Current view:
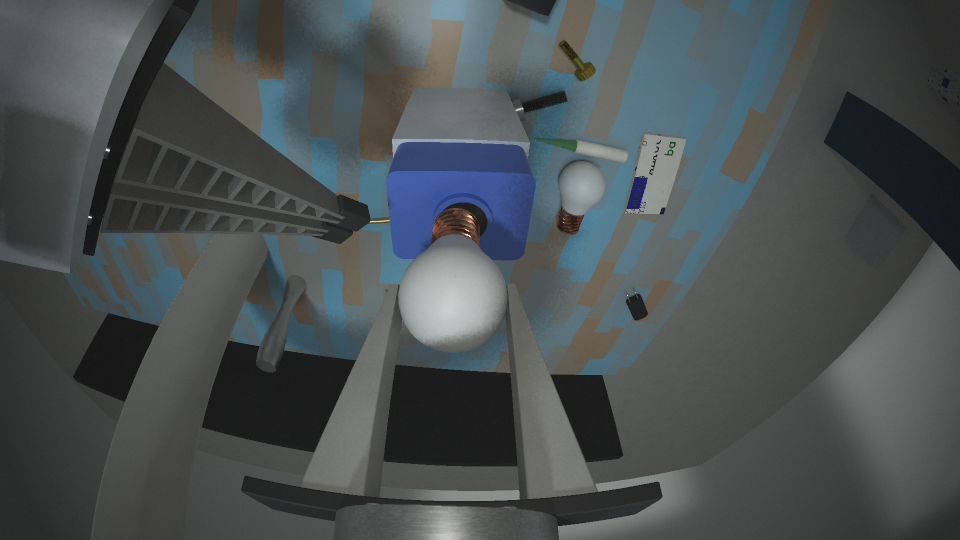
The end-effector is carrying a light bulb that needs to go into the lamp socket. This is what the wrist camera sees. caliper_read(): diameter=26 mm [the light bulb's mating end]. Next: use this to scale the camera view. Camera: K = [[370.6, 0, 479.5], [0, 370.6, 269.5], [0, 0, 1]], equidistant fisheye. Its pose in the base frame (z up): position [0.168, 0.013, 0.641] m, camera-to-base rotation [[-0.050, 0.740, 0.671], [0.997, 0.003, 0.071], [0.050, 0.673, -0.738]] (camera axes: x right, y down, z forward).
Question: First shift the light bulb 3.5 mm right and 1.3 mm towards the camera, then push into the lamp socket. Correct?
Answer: Yes. It's already straight, so go ahead.

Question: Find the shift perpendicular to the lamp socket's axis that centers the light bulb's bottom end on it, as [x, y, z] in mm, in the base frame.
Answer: [-1.3, 3.4, 0.0]

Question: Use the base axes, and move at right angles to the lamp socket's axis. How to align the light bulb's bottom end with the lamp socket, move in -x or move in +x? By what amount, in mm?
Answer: 1.3 mm -x

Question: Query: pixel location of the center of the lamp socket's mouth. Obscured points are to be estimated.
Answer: (462, 223)

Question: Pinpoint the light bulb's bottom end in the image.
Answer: (456, 225)

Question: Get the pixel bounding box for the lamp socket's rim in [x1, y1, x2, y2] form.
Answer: [438, 202, 487, 242]

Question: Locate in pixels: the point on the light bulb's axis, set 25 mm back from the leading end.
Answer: (454, 254)

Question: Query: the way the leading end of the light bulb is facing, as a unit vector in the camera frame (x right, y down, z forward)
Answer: [-0.02, -0.66, 0.75]

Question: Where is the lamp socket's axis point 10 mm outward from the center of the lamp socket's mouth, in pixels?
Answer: (462, 233)

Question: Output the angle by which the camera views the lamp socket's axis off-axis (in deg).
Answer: 35

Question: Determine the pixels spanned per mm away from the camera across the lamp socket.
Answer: 1.5

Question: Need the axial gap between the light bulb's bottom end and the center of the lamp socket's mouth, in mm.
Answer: 0.5

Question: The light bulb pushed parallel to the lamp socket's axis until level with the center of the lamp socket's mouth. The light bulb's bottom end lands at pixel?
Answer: (456, 225)

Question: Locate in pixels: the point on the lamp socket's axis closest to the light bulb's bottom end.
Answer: (462, 223)
